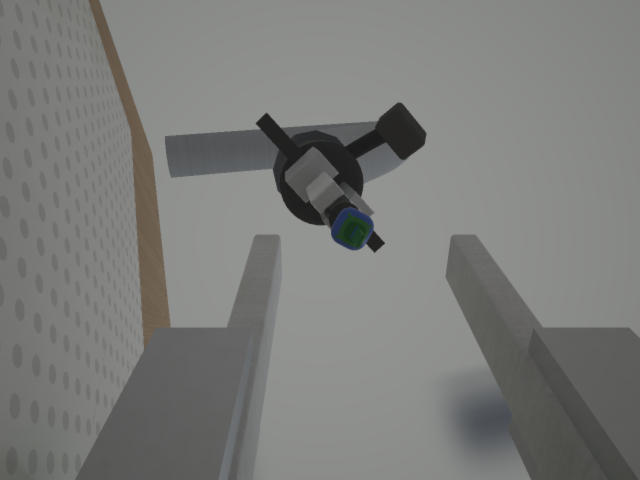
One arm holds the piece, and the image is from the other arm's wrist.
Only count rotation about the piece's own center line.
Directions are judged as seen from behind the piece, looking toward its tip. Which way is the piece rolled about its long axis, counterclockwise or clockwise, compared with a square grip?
clockwise
